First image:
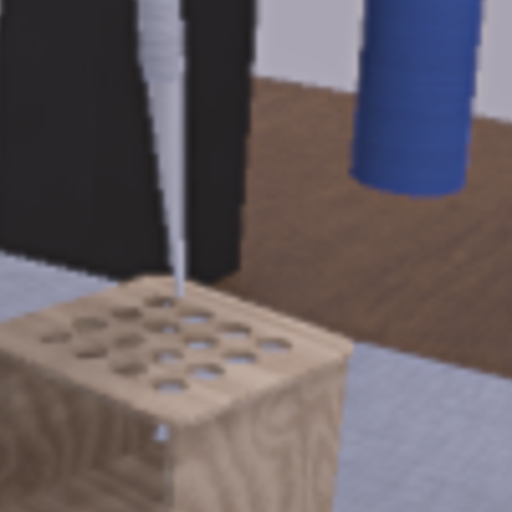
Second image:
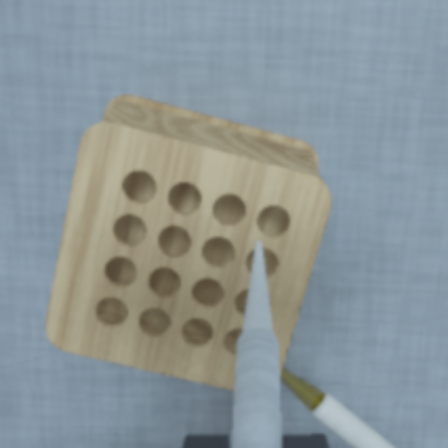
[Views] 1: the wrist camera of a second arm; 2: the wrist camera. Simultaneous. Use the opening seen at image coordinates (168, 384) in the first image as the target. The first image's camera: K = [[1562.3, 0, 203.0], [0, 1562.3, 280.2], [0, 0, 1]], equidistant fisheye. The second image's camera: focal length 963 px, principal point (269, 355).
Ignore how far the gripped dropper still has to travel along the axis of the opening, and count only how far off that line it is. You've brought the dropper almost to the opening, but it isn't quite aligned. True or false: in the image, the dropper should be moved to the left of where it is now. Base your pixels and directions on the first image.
True
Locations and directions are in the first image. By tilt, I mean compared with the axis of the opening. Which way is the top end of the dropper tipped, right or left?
It's tipped left.
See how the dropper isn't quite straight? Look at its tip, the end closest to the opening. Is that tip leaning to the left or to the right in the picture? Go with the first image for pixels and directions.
Right
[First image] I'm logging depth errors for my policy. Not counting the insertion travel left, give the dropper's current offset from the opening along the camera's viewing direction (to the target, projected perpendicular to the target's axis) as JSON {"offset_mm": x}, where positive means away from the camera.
{"offset_mm": 4}
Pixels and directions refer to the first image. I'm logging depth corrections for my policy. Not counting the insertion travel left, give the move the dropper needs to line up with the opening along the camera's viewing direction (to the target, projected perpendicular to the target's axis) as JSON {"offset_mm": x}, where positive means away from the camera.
{"offset_mm": -4}
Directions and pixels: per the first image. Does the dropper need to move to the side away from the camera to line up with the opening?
No
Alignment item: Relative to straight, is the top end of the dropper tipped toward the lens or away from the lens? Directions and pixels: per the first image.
The top end is tipped 5° away from the lens.
